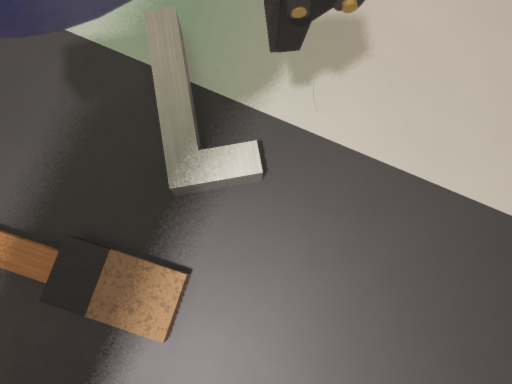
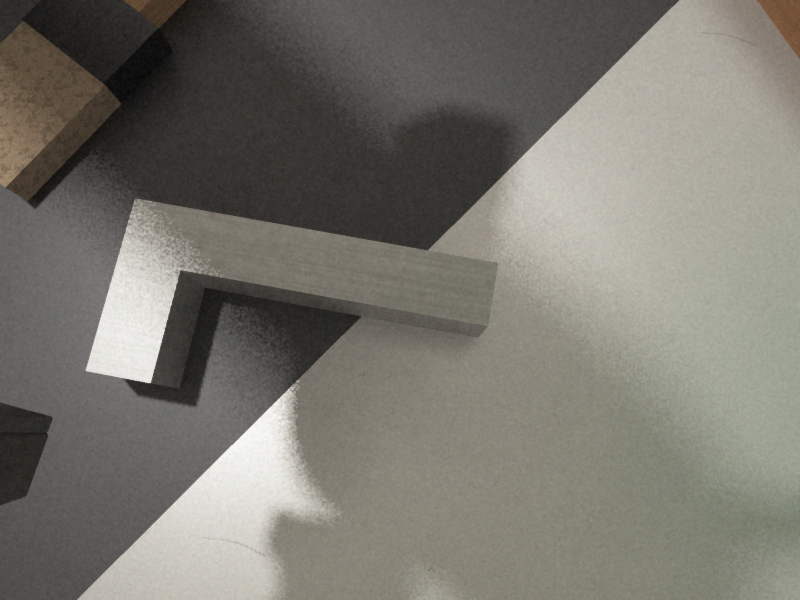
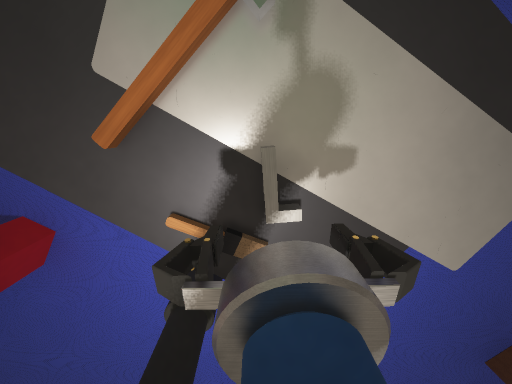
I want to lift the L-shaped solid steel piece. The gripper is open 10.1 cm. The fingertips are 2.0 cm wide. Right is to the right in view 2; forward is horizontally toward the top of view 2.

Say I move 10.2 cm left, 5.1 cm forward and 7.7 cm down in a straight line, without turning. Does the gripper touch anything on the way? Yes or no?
No
